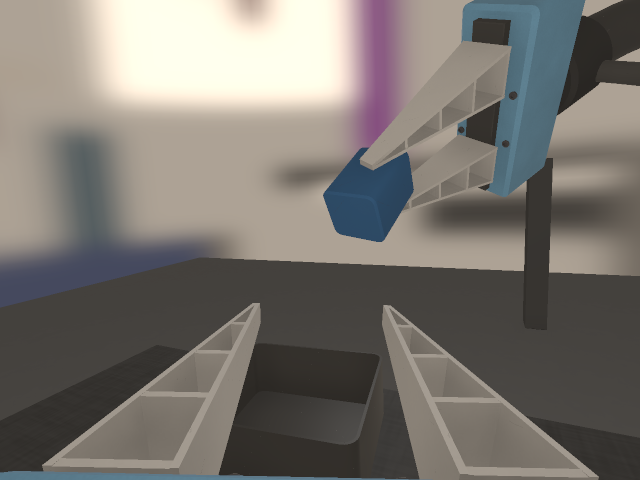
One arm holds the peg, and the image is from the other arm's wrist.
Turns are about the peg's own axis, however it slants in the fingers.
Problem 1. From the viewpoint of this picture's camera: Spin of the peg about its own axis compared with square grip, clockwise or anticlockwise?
anticlockwise
